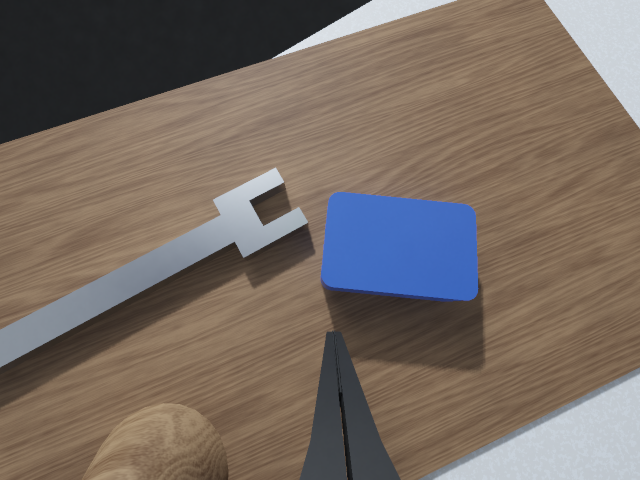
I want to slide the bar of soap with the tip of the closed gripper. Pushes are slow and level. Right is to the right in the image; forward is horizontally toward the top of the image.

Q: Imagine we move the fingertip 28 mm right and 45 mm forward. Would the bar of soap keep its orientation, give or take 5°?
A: No.

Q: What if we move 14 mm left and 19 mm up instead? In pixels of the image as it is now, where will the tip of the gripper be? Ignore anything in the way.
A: (306, 340)

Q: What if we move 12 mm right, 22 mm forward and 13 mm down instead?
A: (352, 295)
